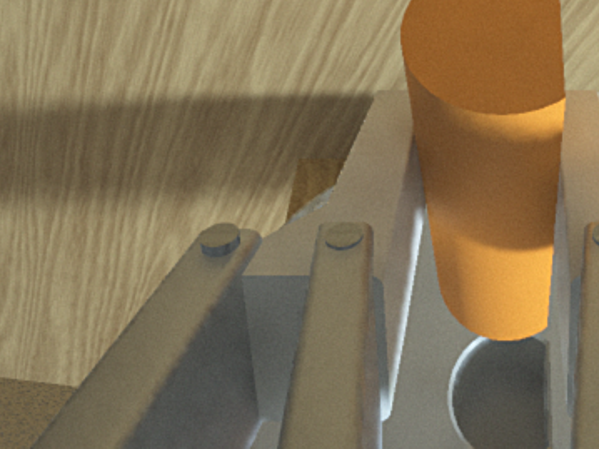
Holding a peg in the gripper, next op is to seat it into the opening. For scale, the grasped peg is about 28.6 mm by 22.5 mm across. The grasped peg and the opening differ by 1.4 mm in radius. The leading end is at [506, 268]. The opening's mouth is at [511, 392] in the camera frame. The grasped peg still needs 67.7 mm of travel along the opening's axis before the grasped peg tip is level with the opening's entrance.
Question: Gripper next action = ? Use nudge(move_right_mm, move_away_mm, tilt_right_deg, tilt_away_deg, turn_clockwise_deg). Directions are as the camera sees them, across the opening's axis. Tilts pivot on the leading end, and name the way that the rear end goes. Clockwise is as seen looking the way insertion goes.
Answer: nudge(1.2, -3.9, 0, 0, 0)
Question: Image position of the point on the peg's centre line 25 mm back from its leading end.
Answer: [505, 212]
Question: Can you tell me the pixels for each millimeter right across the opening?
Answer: 3.8
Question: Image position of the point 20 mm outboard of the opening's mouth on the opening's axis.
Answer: [511, 367]
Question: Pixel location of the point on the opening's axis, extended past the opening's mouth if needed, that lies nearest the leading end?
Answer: [511, 287]
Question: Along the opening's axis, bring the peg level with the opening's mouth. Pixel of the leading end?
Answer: [506, 377]
